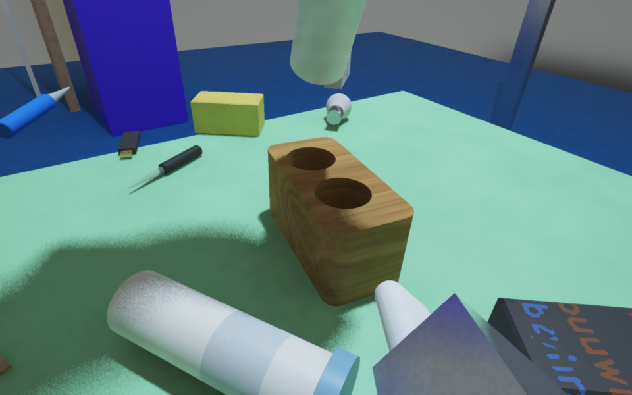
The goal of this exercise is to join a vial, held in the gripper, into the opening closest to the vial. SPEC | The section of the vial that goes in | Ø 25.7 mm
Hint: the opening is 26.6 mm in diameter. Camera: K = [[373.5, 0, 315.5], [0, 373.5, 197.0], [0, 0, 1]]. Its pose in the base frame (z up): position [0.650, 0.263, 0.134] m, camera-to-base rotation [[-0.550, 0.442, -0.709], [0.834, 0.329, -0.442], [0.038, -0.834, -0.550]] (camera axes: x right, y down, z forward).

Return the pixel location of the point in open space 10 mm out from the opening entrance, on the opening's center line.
[311, 140]
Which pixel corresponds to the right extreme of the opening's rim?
[335, 159]
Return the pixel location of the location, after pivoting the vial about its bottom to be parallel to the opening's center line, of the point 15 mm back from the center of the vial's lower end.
[318, 31]
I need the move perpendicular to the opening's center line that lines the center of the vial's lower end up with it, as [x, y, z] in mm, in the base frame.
[1.9, -0.5, 0.0]
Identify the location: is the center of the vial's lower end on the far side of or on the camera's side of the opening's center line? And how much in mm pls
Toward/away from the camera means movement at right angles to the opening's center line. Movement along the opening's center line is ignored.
1.3 mm to the far side
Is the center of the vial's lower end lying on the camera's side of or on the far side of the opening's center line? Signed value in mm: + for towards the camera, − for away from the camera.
-1.3
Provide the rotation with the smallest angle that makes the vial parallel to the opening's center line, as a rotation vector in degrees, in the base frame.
[22, -18, 0]
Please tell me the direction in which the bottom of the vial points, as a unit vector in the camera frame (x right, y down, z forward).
[-0.17, 0.48, 0.86]
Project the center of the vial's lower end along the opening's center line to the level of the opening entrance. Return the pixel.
[313, 157]
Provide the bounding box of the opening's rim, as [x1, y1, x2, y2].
[286, 147, 335, 170]
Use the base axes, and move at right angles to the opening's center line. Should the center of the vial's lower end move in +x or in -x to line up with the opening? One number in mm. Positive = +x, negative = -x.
1.9
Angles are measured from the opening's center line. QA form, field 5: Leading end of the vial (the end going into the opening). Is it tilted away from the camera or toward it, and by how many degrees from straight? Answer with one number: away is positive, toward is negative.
27°
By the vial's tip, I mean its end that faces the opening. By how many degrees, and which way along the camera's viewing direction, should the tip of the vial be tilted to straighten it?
27° toward the camera
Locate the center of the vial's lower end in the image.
[317, 66]
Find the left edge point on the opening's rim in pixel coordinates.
[286, 157]
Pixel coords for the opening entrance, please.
[310, 158]
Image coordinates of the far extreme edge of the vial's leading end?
[319, 49]
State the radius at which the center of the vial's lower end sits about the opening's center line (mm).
2.0
